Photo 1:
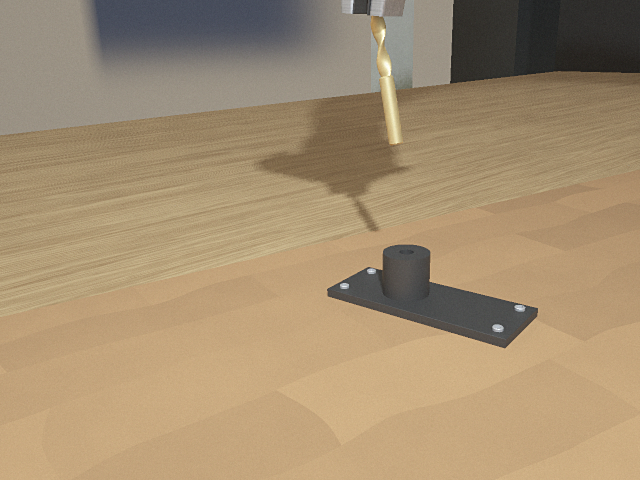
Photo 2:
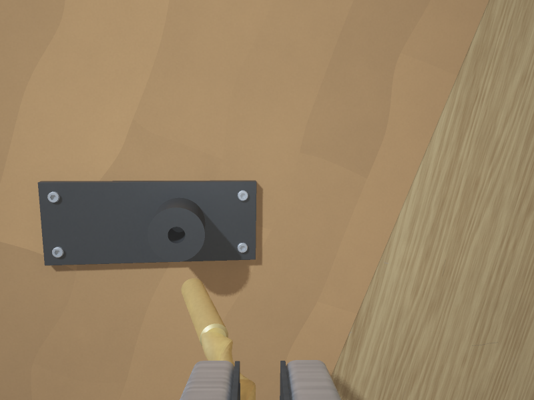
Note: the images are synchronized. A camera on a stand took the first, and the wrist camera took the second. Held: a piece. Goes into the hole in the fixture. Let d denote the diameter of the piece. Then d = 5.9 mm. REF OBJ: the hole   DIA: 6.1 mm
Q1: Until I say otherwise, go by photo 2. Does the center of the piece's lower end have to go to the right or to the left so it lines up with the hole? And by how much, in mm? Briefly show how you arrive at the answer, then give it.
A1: Leading end at [192, 288], hole at [176, 235]
Gap along the axis ≈ 44.9 mm
Pushed straight in, it lands at [196, 240]
Its miss has a component of 20.1 px to the right
Scale that way ≈ 2.85 px/mm
Offset = 20.1 / 2.85 = 7.1 mm
=> 7.1 mm left
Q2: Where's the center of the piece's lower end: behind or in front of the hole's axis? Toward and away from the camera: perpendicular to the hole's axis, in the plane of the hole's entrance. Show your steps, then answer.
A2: Photo 2: leading end at [192, 288], hole at [176, 235]
Photo 1: leading end at [396, 144], hole at [406, 252]
Let g be the gap along the axis, d the offset away from photo 2's camera, and s the offset to the right in photo 2
s ≈ 7.1 mm
In photo 2 it looks 12.5 mm out along the axis: 0.27 g + 0.96 d - 0.08 s = 12.5
In photo 1 it looks 44.0 mm out along the axis: 0.94 g + 0.26 d + 0.22 s = 44.0
Solving: g = 44.9 mm, d = 1.0 mm
=> behind
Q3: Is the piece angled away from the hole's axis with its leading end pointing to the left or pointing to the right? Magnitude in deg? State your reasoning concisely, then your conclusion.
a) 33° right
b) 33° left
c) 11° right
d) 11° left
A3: Leading end at [192, 288]
30 mm back along its center line: [217, 345]
If it were straight, that would be at [187, 348]
The difference has a component of 29.3 px to the right
At about 5.19 px/mm, that's 29.3 / 5.19 = 5.6 mm
Its rear end leans asin(5.6 / 30) = 11° that way, so its leading end points to the left
=> d
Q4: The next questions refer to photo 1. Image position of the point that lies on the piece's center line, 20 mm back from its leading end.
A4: [388, 94]
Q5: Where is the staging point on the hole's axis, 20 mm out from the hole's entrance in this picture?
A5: [407, 206]
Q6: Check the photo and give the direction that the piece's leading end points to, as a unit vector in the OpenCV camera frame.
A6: [0.18, 0.96, 0.20]
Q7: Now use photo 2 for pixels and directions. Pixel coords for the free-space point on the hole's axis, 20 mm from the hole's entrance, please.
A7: [172, 252]
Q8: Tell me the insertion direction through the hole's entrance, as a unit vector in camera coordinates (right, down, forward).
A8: [-0.14, -0.19, 0.97]
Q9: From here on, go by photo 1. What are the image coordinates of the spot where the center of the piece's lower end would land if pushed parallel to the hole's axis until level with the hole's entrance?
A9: [395, 247]
